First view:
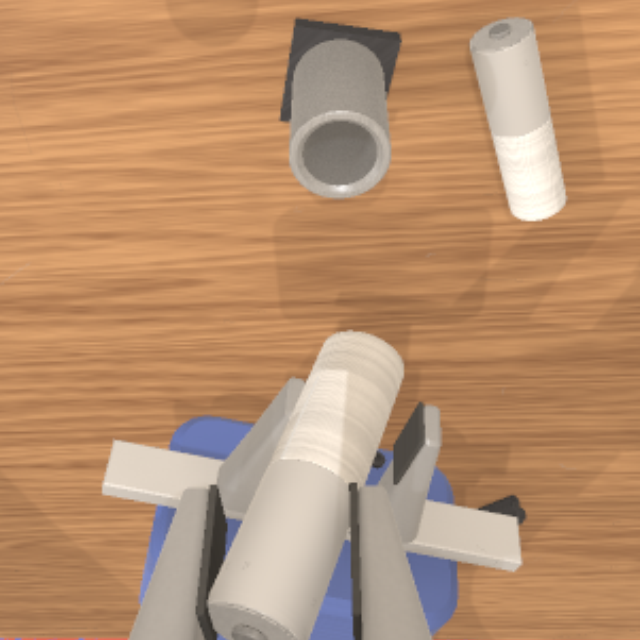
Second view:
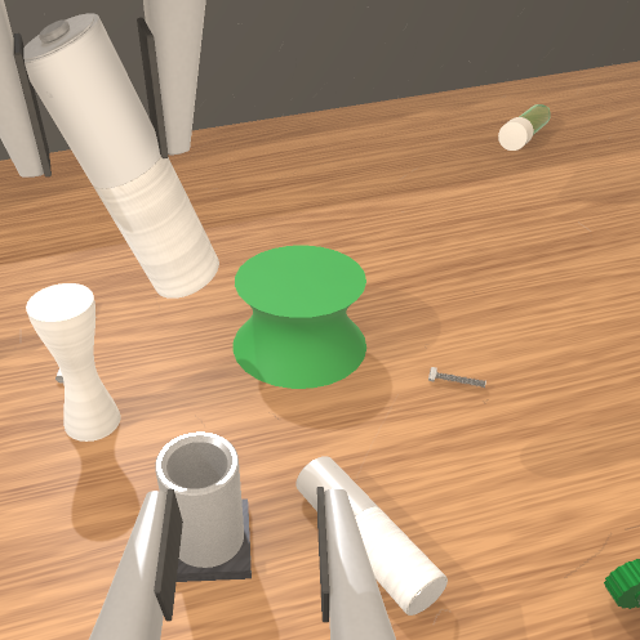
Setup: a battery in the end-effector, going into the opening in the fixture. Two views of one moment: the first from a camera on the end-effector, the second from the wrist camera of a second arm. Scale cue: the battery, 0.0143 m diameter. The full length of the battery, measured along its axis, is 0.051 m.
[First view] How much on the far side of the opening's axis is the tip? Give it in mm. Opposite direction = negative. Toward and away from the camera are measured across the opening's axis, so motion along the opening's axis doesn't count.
1.9
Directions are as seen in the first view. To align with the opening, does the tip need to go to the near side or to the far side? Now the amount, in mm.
Near side, 1.9 mm
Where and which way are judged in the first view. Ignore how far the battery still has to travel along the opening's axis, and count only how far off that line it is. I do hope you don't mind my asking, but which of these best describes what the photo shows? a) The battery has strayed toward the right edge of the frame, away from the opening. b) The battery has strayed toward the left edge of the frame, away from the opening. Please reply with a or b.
a
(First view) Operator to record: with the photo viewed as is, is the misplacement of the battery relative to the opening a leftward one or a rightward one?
Rightward
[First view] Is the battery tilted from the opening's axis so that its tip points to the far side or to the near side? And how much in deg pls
Near side, 0.9°
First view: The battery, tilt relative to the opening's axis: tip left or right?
Right
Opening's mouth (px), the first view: (339, 157)
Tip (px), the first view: (363, 360)
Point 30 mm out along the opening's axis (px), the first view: (341, 245)
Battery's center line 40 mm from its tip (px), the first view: (278, 567)
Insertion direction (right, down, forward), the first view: [0.06, -0.71, 0.70]
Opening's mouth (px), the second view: (196, 461)
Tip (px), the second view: (187, 275)
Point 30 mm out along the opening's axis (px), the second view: (185, 375)
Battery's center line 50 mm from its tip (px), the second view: (56, 35)
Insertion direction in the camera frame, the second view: [0.06, 0.76, 0.65]
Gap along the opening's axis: 58.2 mm
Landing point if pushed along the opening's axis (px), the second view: (209, 464)
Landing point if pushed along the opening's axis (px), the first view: (354, 164)
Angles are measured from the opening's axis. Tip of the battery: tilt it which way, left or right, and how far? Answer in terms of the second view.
18.3° to the left
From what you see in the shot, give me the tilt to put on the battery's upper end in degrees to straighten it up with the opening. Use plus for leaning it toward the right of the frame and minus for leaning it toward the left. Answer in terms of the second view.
18.3°
